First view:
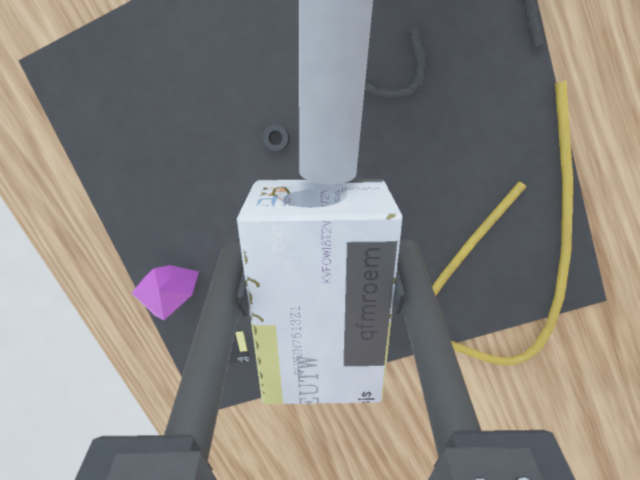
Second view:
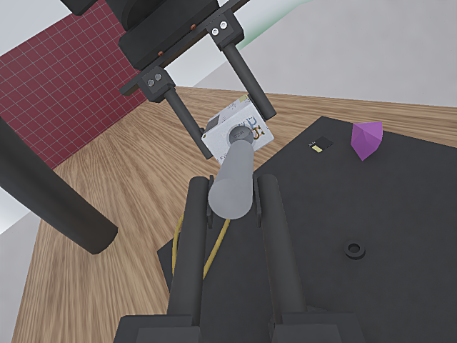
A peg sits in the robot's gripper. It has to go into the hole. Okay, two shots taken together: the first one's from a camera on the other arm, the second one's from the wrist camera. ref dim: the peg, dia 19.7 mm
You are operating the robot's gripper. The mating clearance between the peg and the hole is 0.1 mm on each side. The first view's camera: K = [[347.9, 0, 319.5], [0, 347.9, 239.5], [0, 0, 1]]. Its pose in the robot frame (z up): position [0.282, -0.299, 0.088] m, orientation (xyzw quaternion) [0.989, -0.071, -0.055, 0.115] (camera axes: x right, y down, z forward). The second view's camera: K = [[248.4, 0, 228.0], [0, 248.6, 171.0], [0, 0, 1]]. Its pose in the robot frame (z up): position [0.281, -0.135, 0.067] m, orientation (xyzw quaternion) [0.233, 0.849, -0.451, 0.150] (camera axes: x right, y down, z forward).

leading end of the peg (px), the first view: (327, 171)
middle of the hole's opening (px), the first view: (311, 193)
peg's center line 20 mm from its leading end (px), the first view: (330, 112)
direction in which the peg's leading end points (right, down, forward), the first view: [-0.03, 0.82, 0.57]
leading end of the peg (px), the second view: (241, 152)
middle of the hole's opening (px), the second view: (241, 138)
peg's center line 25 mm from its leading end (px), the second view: (239, 160)
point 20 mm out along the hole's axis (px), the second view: (242, 145)
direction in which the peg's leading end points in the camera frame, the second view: [0.10, -0.30, 0.95]
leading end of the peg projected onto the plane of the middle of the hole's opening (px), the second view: (241, 150)
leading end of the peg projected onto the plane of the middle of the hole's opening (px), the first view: (327, 185)
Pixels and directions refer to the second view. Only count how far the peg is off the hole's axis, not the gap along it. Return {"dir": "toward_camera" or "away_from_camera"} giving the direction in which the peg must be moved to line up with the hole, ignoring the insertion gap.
{"dir": "toward_camera"}
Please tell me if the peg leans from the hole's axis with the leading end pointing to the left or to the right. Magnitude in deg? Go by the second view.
5° right
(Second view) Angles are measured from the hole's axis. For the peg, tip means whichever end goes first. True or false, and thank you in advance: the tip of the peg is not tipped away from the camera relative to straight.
False
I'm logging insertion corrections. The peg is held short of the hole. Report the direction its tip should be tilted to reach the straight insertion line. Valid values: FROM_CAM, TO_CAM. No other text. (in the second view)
TO_CAM
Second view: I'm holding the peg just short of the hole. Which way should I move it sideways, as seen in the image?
Right.
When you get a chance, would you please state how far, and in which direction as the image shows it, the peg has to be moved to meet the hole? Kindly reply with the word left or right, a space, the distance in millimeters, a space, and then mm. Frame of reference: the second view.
right 2 mm
